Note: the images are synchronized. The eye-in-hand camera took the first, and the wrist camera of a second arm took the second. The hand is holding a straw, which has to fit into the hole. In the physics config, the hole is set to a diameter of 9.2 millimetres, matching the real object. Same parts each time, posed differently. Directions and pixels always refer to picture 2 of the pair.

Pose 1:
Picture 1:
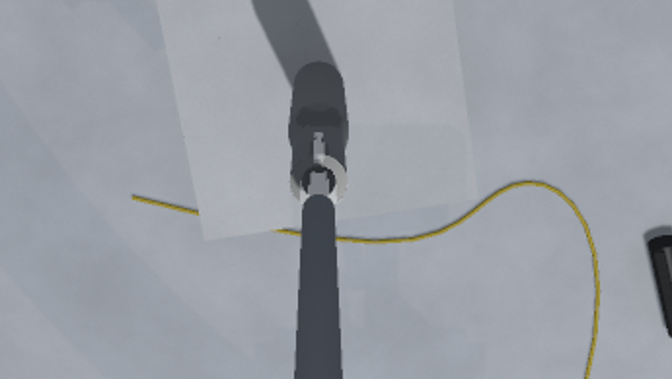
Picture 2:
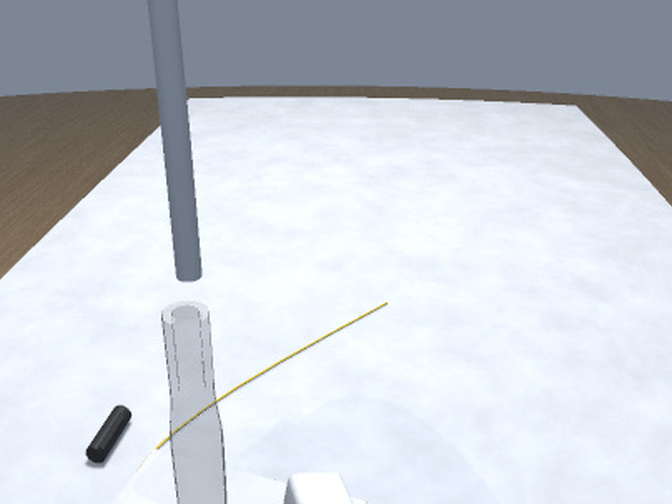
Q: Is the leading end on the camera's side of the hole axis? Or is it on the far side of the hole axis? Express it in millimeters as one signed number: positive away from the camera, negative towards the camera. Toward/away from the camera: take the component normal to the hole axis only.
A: 3.1
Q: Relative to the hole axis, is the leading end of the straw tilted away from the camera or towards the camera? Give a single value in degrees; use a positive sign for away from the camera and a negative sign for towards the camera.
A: 0
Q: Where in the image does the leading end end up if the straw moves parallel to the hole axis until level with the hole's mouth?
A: [192, 307]

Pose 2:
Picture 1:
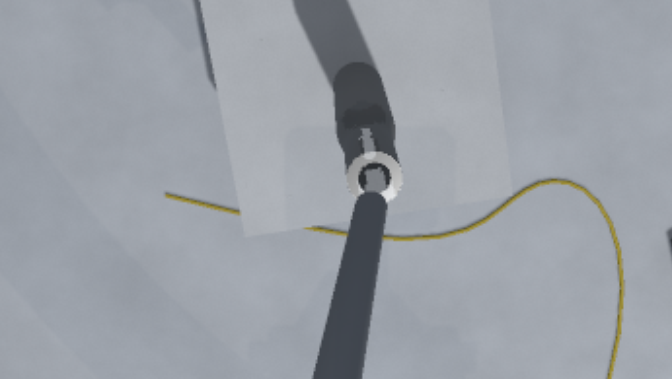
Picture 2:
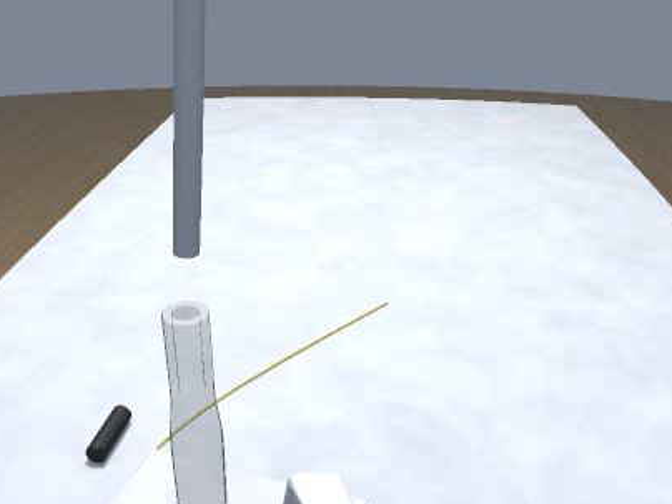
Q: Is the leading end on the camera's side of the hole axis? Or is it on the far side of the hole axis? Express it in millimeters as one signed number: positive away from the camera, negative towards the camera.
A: -0.6
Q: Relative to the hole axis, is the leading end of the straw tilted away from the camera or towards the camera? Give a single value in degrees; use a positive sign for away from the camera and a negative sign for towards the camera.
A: 4
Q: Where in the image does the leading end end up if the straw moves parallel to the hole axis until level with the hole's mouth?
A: [191, 313]

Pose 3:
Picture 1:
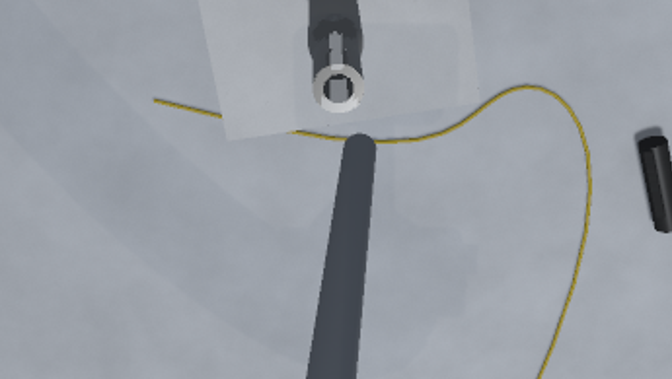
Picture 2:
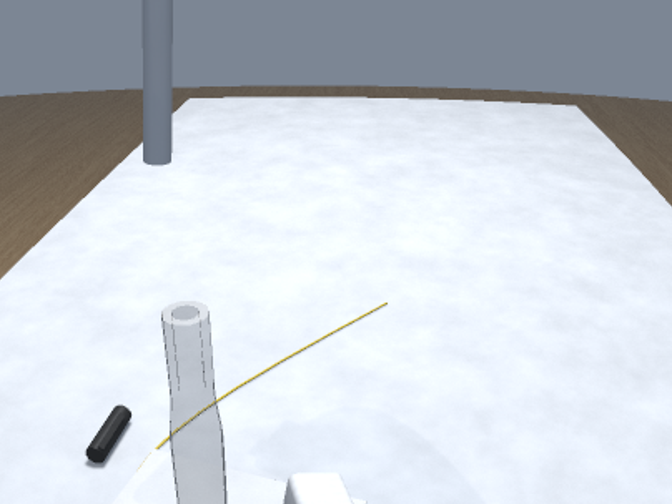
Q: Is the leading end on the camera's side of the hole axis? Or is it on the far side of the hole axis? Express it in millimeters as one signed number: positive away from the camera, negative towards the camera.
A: 2.5
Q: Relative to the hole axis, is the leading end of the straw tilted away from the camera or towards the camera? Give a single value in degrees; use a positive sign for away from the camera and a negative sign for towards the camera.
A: 1
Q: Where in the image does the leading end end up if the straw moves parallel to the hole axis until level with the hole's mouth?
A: [173, 310]

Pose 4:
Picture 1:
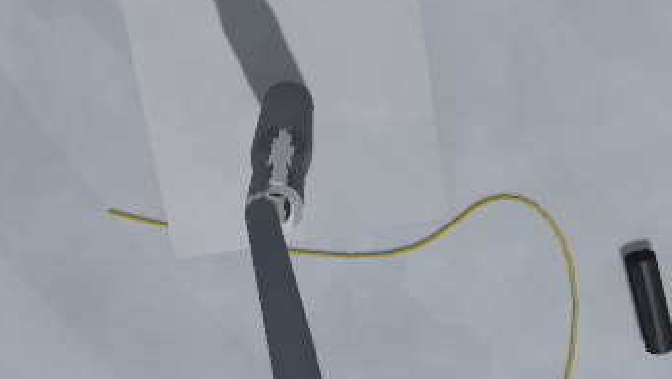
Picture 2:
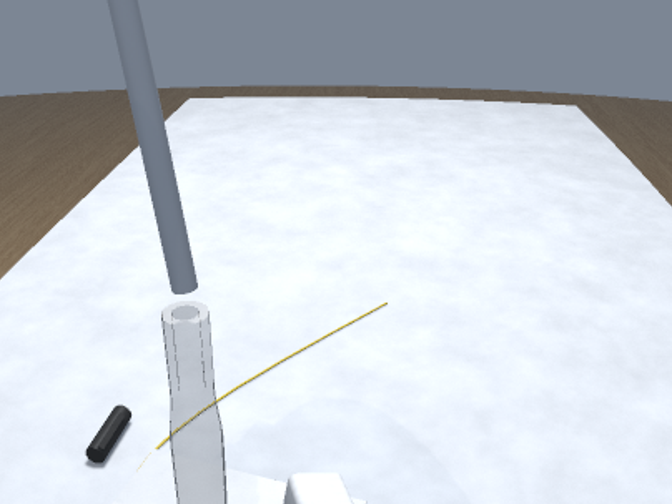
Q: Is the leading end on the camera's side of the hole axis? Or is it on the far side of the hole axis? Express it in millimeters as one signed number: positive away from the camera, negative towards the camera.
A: -3.9
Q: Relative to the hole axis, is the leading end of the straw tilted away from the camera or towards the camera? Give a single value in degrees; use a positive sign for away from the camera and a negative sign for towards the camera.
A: -4
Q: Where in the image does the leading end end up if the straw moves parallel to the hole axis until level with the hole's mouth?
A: [187, 318]

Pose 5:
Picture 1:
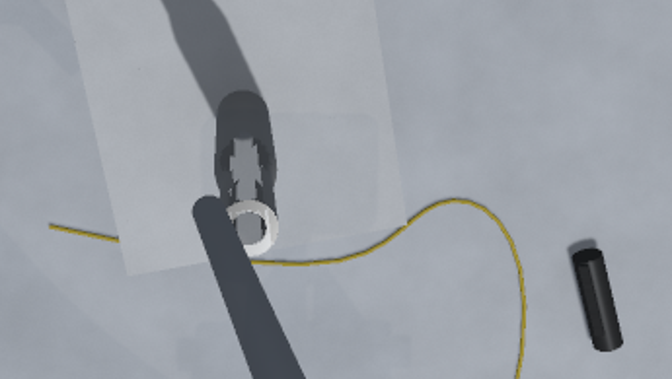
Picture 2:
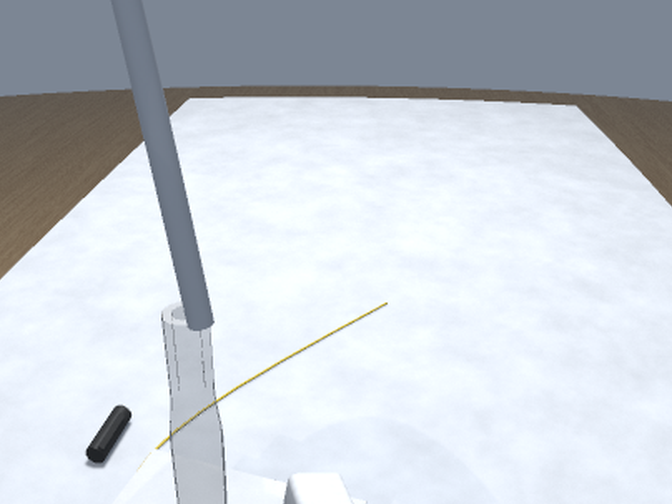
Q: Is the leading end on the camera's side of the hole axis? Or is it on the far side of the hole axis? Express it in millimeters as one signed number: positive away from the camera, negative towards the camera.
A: -10.8
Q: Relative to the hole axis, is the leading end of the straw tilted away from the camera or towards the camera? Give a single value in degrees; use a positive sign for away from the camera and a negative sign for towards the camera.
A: -6
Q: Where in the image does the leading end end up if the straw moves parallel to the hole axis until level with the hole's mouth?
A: [201, 329]

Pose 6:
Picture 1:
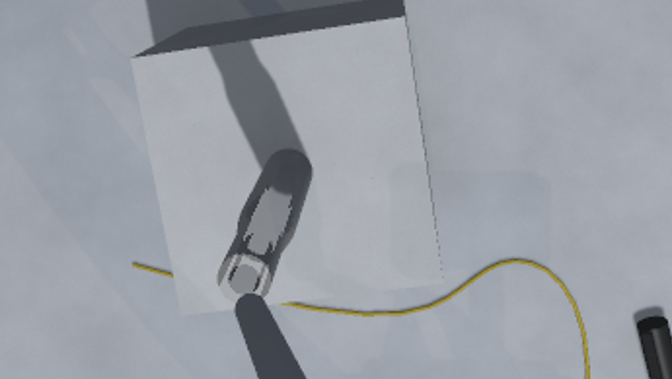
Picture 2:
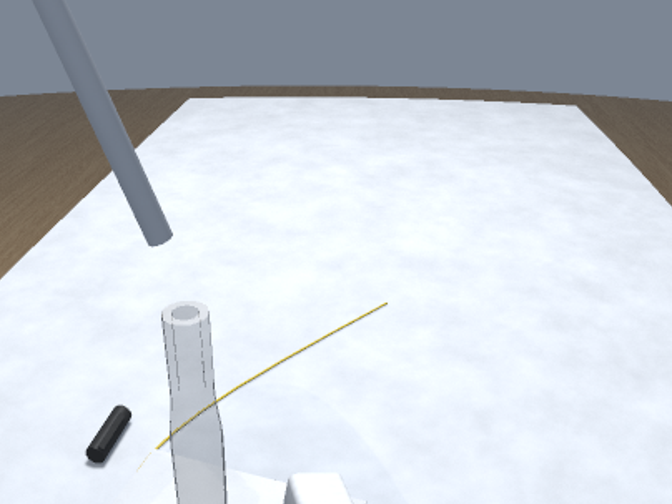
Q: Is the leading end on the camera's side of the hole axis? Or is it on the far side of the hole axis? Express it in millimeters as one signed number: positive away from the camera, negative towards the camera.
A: 2.1
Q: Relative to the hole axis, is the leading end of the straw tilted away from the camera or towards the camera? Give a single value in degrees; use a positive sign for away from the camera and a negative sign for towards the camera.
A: 1
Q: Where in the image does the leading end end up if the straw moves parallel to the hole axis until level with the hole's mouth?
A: [168, 311]
